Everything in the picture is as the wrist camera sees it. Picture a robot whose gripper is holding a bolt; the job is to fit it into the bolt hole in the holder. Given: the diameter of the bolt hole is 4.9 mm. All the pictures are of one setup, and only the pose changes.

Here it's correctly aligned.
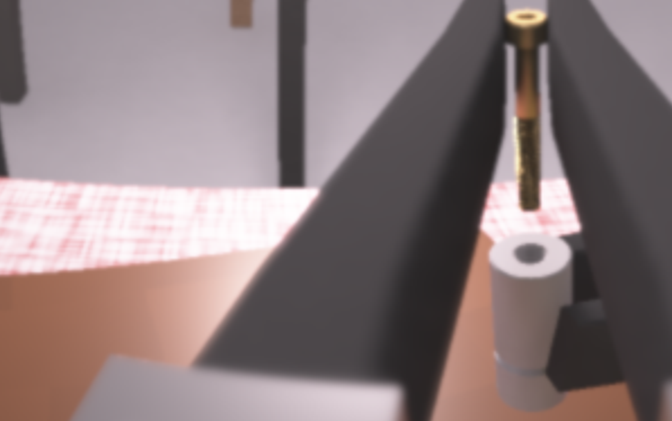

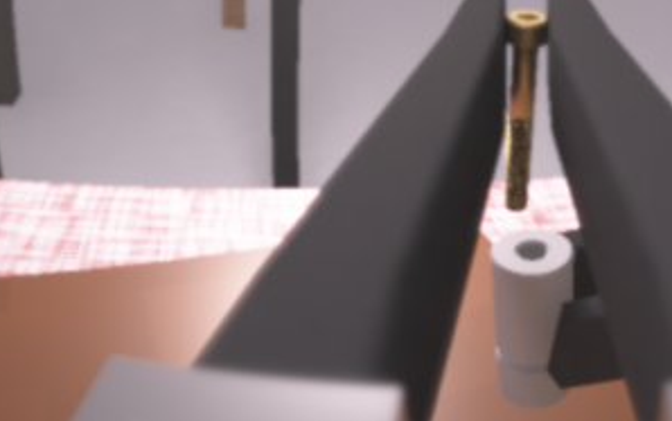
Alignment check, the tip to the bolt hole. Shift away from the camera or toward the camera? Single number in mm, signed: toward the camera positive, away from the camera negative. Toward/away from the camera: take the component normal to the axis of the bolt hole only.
-0.2
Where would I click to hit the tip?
[515, 206]
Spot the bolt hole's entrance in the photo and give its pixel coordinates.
[532, 250]

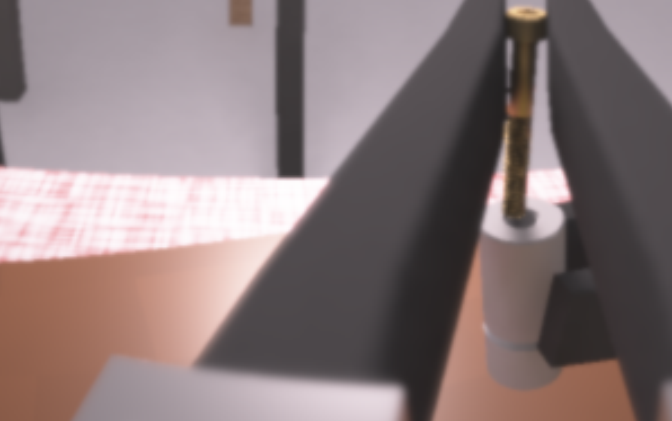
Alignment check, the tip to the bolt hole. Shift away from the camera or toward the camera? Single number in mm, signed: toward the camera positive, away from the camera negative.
0.3
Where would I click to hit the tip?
[513, 212]
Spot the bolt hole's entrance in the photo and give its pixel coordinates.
[521, 217]

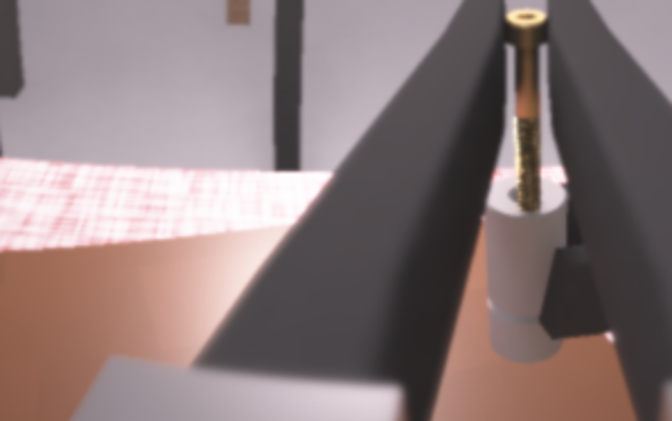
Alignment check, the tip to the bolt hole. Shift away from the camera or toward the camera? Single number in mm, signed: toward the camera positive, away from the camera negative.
-4.1
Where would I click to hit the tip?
[529, 207]
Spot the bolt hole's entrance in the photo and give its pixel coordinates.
[525, 194]

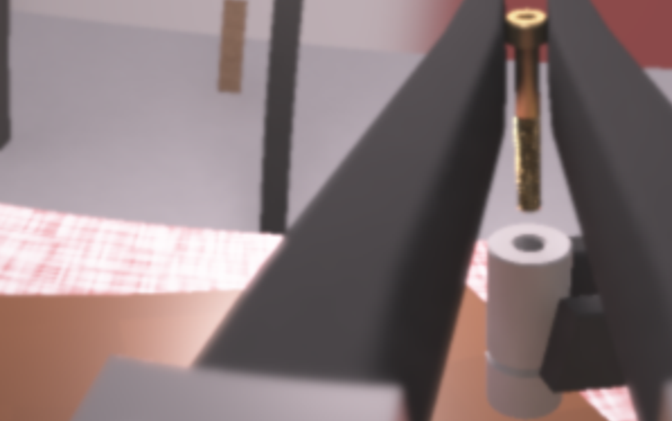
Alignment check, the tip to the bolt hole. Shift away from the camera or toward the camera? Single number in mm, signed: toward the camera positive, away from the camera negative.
1.9
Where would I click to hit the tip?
[529, 207]
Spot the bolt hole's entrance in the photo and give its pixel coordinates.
[529, 243]

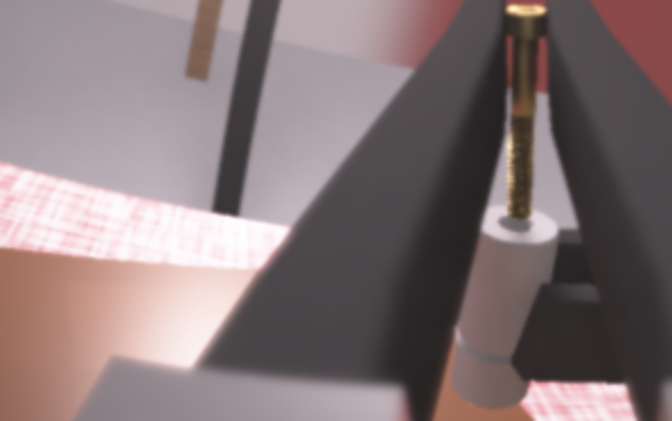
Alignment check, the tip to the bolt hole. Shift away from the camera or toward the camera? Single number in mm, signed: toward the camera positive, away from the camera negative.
-1.3
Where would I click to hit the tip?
[519, 215]
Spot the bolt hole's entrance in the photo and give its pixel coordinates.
[516, 223]

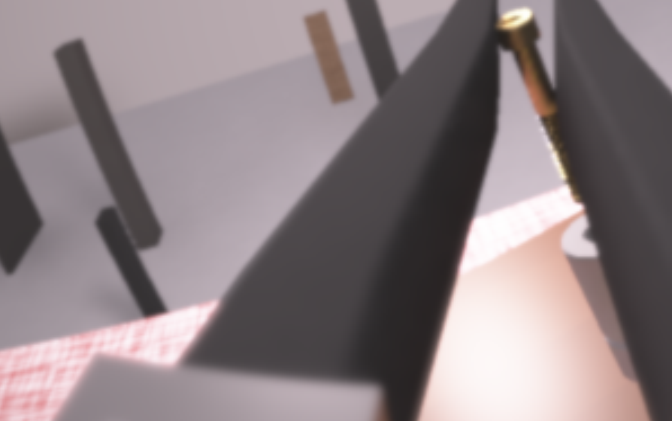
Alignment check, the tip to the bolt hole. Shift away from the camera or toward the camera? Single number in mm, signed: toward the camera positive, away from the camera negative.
-1.2
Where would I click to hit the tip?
[584, 197]
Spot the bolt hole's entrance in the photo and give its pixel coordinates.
[599, 230]
